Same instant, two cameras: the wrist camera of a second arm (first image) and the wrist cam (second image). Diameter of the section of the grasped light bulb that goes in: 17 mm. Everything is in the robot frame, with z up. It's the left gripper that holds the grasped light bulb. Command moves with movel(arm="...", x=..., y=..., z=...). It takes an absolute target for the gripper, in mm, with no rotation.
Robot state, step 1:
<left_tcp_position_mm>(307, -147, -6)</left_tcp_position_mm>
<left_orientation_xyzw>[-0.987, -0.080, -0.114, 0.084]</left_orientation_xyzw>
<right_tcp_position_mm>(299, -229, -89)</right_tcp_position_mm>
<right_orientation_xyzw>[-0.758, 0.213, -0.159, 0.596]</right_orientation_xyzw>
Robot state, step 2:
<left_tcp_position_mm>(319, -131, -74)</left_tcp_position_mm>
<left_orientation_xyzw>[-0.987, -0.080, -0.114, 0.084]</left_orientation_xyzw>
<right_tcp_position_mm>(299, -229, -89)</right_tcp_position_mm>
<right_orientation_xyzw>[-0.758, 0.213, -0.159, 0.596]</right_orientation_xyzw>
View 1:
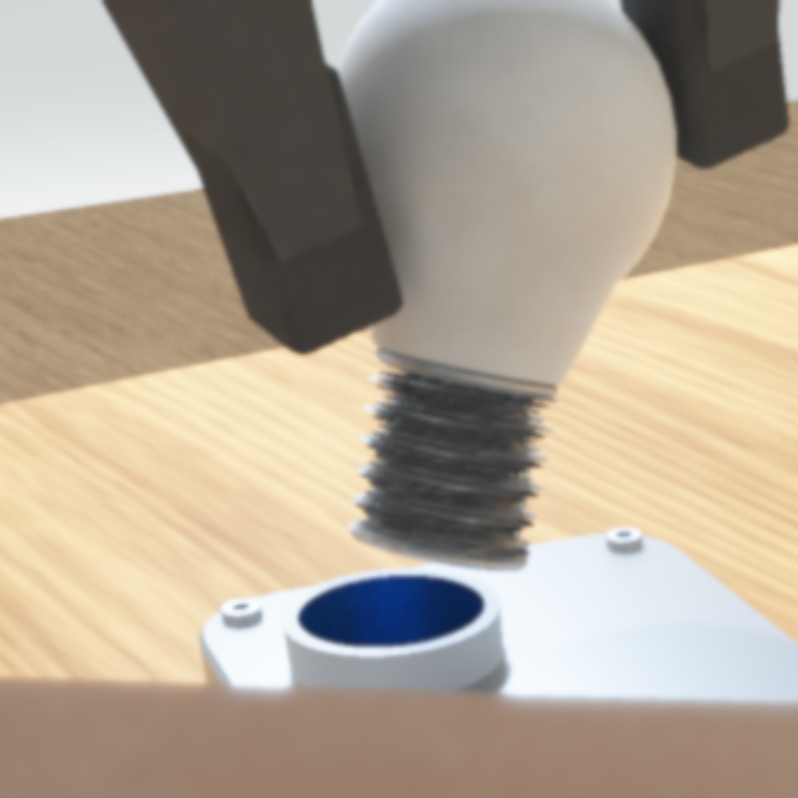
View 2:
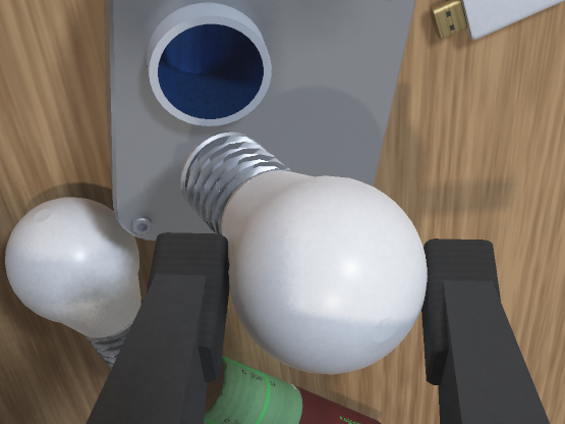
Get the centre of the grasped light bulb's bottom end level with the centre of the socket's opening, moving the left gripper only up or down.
movel(arm="left", x=319, y=-131, z=-85)

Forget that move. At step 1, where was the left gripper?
(307, -147, -6)
